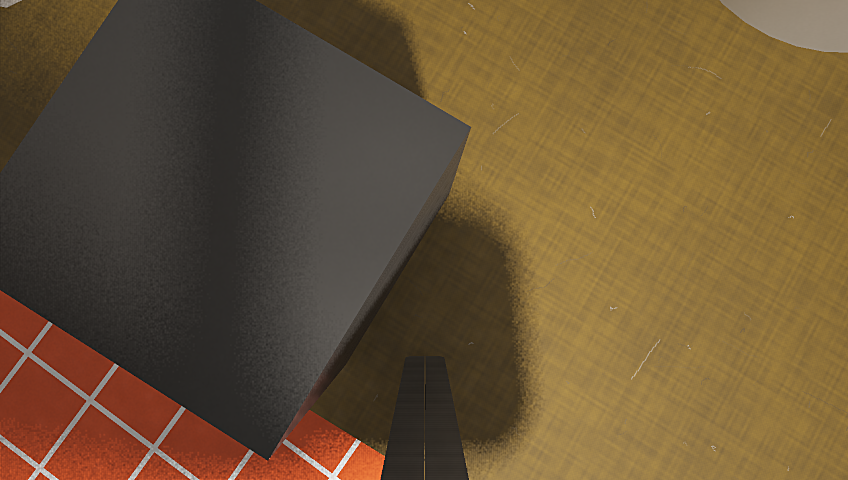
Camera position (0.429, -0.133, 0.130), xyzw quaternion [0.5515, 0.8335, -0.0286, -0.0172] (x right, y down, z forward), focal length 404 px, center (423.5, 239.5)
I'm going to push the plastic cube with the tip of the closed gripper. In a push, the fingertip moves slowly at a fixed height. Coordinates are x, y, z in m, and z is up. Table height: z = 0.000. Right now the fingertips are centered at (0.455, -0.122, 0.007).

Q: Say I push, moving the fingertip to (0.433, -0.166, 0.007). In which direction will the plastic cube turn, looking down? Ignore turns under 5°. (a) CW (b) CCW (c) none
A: c
